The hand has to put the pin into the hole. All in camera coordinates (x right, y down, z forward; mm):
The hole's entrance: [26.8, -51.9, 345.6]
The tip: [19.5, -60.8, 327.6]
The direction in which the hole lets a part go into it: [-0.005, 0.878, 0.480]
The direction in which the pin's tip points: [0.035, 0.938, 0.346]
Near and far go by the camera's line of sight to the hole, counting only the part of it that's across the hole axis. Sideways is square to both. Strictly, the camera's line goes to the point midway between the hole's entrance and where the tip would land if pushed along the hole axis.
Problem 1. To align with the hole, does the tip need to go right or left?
Right

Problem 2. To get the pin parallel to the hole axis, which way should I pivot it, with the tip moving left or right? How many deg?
3° left

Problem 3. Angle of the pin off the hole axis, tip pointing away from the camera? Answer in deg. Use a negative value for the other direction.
-8

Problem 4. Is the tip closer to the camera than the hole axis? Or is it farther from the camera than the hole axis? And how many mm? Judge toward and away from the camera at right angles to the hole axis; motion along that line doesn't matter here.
12 mm closer
